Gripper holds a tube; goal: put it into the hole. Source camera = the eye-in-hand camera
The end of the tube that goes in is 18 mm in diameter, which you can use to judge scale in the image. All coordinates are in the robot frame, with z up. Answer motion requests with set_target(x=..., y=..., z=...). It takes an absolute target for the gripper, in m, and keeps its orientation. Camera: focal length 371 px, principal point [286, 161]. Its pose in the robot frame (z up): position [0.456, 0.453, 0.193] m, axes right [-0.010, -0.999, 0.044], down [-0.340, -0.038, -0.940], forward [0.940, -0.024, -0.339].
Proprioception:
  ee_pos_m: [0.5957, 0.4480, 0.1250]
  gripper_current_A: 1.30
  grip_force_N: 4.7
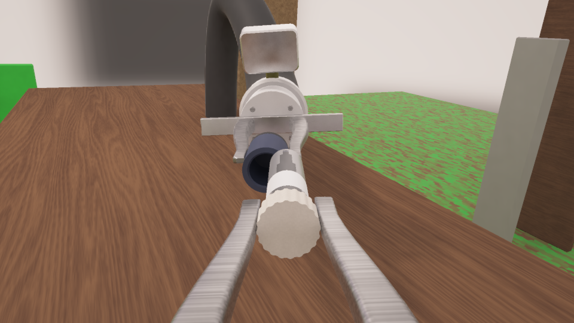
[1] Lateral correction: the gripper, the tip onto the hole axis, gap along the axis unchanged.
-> set_target(x=0.5954, y=0.4590, z=0.1206)
